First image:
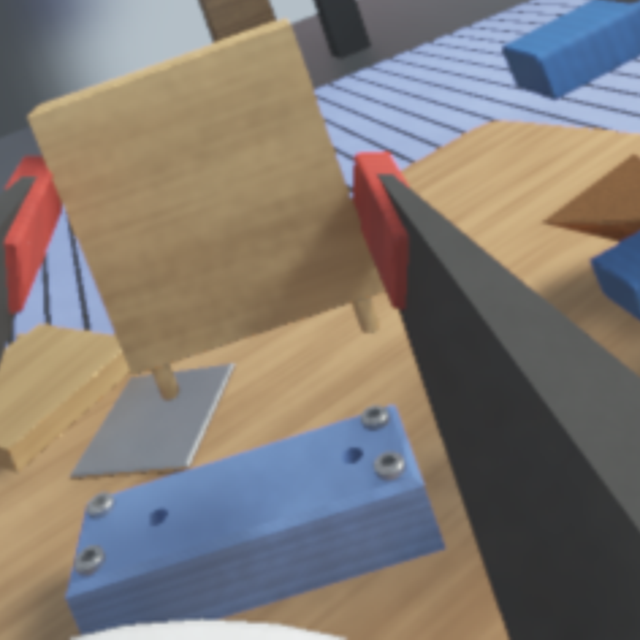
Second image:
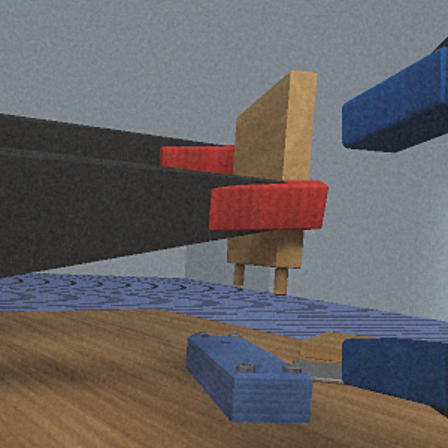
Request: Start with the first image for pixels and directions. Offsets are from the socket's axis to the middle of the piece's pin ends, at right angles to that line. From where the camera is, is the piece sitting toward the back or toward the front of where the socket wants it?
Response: front
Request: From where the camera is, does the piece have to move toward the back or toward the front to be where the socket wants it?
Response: back
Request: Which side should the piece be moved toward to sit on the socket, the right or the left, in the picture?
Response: left
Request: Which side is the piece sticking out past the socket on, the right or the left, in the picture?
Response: right
